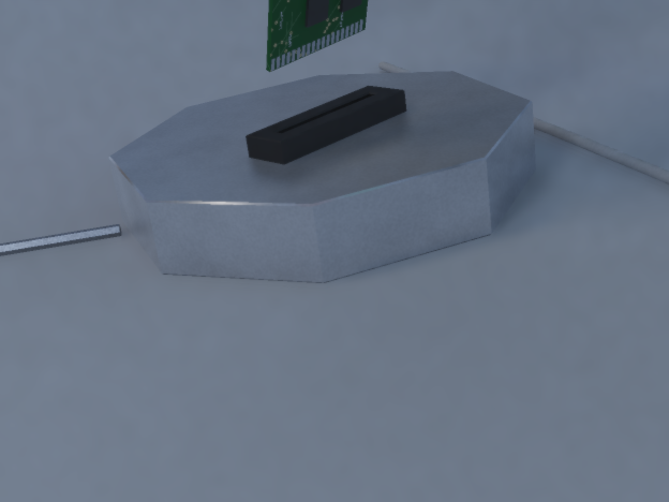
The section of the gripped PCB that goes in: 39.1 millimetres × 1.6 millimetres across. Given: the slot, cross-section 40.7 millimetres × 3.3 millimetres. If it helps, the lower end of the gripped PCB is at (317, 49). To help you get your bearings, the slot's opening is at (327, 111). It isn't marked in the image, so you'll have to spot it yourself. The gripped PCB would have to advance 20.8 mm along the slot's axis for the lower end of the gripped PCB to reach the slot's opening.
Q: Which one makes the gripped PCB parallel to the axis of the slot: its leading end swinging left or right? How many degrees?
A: Right, 10.6°
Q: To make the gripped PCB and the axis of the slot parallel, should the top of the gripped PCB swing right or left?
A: Left
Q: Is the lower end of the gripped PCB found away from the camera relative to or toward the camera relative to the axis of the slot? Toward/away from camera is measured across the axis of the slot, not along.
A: Toward
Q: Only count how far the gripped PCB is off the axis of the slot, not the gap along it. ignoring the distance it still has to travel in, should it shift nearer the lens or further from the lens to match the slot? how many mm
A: further from the lens, 7 mm
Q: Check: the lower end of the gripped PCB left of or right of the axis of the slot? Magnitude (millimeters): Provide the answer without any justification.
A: 0 mm
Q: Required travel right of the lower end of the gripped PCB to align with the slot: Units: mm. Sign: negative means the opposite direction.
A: 0
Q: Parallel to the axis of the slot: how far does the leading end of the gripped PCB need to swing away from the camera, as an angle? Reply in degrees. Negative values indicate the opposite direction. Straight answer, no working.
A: -16.8
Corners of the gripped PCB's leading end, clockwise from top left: (266, 70), (360, 28), (364, 30), (270, 72)
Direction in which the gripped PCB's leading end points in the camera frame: [-0.04, 0.74, 0.68]
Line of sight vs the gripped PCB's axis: 60.9°
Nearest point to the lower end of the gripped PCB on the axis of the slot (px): (317, 43)
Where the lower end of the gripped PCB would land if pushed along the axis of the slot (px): (326, 118)
